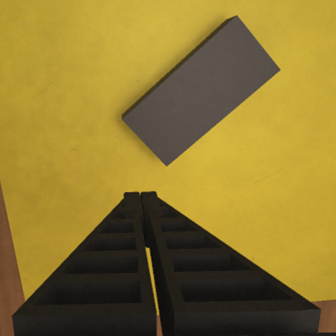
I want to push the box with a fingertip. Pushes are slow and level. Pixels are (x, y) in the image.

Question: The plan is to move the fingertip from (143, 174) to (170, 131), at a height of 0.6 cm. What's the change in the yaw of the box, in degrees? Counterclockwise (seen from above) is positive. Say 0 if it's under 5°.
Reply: 0
